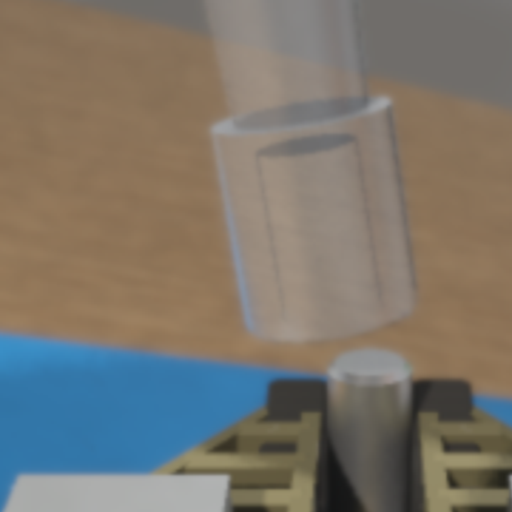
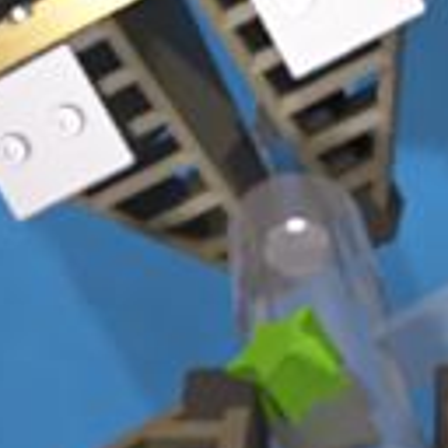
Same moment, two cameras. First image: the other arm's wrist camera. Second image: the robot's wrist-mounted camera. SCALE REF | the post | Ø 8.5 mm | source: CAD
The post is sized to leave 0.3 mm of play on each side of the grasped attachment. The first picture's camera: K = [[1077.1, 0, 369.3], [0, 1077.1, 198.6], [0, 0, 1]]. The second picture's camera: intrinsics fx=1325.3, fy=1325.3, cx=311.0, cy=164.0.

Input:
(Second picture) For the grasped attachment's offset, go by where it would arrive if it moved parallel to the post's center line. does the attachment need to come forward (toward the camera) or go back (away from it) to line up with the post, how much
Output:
back, 7.1 mm
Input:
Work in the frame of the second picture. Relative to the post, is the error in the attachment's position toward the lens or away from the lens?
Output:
Toward the lens
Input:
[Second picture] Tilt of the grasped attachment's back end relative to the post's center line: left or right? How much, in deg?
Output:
7° right
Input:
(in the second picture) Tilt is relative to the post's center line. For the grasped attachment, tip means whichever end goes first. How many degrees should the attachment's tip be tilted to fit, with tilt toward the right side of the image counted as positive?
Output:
7°
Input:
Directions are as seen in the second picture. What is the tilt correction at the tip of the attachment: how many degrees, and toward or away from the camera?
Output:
5° toward the camera
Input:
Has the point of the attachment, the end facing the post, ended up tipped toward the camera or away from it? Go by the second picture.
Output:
Away from it
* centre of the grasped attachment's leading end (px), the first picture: (333, 311)
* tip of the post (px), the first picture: (369, 361)
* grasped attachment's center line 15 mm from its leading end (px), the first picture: (307, 152)
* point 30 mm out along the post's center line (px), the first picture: (369, 57)
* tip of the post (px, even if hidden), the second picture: (298, 253)
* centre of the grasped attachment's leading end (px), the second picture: (295, 235)
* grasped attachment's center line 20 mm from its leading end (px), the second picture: (315, 322)
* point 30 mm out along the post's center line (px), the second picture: (293, 406)
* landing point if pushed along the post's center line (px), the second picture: (296, 203)
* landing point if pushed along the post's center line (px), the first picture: (333, 387)
